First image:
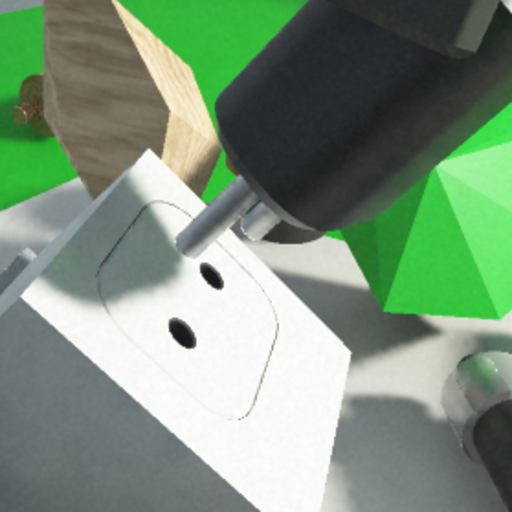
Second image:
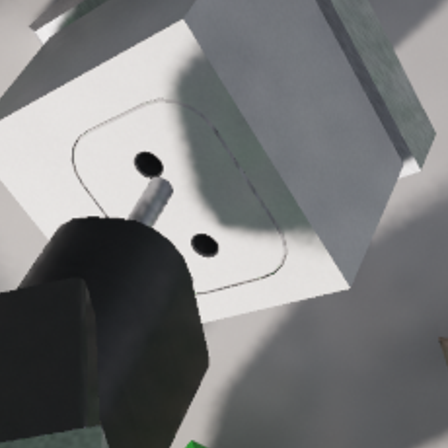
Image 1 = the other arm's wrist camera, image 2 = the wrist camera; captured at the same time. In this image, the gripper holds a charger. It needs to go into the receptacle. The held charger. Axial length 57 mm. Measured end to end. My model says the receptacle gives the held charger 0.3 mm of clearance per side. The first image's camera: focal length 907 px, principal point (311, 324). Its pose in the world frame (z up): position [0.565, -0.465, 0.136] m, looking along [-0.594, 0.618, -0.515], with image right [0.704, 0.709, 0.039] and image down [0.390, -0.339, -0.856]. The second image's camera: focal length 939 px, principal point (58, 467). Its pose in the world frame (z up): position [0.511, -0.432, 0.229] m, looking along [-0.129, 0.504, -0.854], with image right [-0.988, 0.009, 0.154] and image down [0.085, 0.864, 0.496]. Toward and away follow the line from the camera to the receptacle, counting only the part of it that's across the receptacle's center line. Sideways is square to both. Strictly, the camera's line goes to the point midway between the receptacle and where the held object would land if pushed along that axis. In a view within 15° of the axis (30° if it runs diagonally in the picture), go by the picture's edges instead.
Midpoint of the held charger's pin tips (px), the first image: (218, 239)
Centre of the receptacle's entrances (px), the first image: (197, 303)
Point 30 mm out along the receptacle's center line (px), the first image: (334, 192)
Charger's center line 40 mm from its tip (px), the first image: (412, 57)
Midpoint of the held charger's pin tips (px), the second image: (173, 233)
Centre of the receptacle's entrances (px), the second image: (177, 206)
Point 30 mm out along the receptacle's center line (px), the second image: (109, 320)
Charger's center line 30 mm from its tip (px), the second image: (104, 354)
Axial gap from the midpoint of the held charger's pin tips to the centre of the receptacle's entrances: 11.7 mm
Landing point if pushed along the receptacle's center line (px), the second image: (198, 191)
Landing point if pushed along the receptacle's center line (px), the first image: (168, 281)
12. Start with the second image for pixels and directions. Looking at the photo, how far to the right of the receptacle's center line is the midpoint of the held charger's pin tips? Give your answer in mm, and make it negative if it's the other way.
1.8
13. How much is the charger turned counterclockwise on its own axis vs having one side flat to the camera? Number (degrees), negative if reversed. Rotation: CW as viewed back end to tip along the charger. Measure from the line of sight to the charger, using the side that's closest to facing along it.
35
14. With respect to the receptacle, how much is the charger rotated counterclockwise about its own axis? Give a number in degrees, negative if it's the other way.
-23
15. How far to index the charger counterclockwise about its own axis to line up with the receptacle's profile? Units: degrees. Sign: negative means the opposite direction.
23
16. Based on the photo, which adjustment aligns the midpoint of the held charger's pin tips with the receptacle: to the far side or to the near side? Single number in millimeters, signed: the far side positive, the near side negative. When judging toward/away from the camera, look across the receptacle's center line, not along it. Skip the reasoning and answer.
5.8
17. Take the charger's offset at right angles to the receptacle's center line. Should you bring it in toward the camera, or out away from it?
Out away from it
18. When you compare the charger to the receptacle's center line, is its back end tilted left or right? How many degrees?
Right, 1 degree
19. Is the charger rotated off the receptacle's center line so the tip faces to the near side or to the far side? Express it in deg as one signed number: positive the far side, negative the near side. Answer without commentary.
3
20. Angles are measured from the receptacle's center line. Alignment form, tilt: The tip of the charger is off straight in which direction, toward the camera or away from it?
The tip is off straight by 3° away from the camera.
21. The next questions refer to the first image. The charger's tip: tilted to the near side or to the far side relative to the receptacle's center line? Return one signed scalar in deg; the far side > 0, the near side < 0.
1
